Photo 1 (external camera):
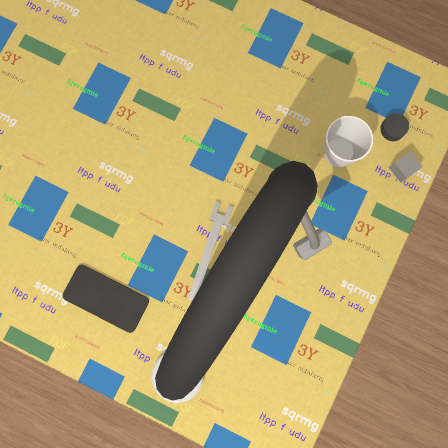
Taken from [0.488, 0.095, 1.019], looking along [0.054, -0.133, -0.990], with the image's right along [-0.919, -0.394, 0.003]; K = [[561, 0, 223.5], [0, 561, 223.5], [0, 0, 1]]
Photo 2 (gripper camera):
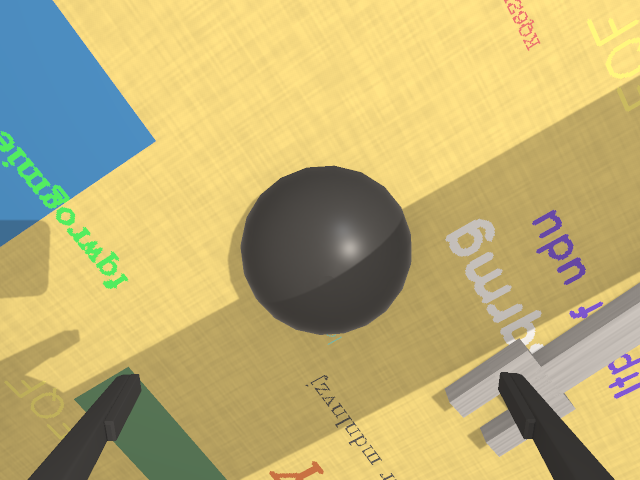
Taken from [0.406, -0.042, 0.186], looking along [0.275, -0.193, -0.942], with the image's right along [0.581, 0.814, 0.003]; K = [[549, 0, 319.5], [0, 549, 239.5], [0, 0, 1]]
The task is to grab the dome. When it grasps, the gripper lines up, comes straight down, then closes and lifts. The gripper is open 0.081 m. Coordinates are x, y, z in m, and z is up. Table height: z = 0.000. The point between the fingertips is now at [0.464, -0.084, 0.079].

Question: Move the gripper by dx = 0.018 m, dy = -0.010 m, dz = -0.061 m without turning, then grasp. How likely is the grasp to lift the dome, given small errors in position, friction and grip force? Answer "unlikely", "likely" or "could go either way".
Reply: unlikely

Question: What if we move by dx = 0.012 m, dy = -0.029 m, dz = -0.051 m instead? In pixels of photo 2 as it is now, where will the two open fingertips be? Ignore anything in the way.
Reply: [146, 361] and [391, 360]

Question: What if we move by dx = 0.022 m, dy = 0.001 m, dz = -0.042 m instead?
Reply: [230, 351] and [492, 350]
